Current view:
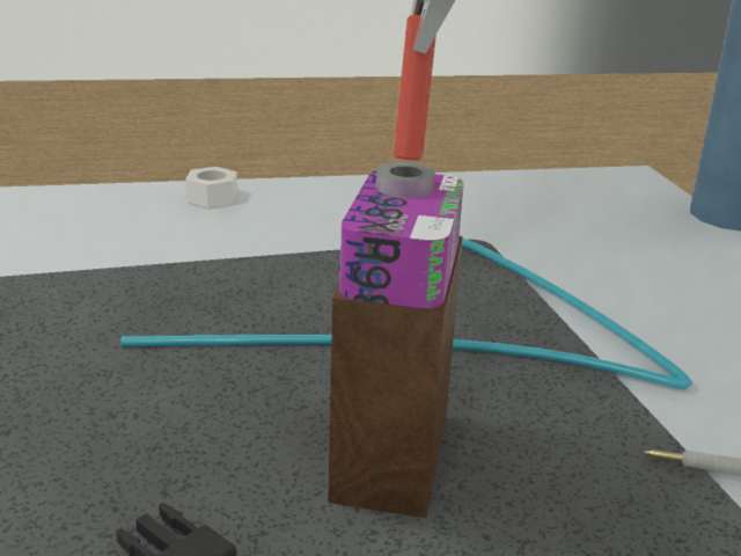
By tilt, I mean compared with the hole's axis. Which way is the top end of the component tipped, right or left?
It's tipped right.
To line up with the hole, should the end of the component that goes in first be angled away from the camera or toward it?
away
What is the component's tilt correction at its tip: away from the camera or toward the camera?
The tip needs 12.3° away from the camera.
